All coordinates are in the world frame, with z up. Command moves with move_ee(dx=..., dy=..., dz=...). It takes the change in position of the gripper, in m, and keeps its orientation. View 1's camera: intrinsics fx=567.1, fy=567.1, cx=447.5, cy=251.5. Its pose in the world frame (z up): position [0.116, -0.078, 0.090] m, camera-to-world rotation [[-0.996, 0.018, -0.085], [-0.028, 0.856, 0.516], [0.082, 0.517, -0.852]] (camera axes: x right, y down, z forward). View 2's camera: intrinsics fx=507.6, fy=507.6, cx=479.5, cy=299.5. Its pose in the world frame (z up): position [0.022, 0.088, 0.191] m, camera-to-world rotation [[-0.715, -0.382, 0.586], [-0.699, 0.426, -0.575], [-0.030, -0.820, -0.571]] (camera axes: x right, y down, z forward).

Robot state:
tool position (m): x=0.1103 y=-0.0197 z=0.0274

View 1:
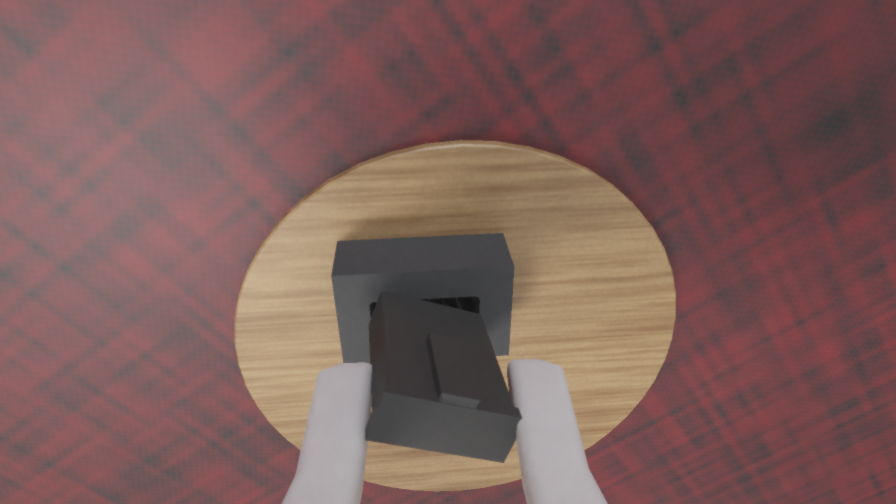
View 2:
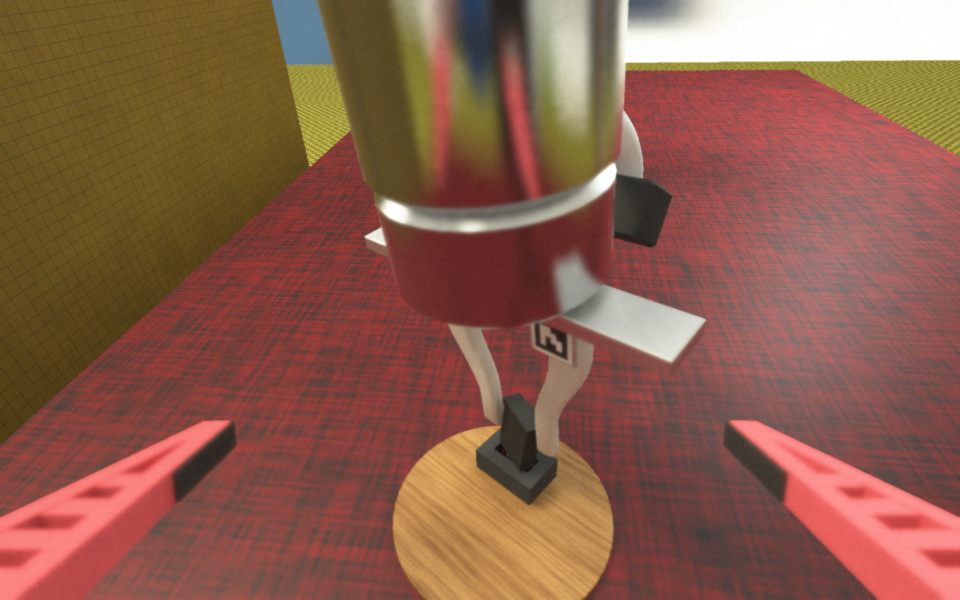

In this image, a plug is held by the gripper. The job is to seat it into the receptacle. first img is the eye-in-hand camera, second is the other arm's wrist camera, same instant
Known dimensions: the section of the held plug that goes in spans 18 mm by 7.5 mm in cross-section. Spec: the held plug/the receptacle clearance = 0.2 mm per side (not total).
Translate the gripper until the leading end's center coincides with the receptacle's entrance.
move_ee(dx=0.0000, dy=0.0001, dz=-0.0007)
